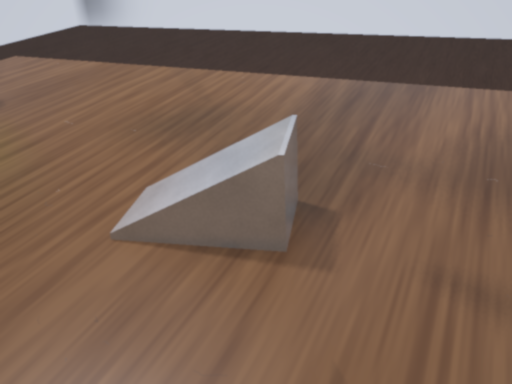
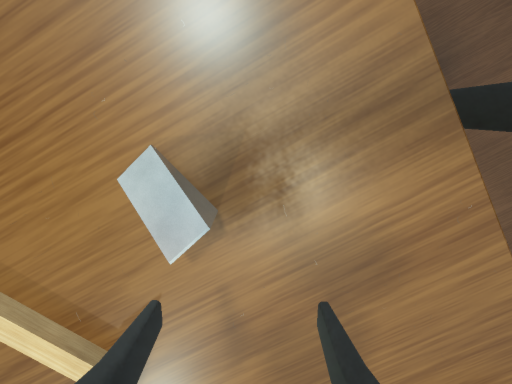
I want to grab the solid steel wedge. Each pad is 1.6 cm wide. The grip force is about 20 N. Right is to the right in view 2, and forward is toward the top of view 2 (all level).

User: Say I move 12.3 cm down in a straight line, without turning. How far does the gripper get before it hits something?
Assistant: About 6.9 cm
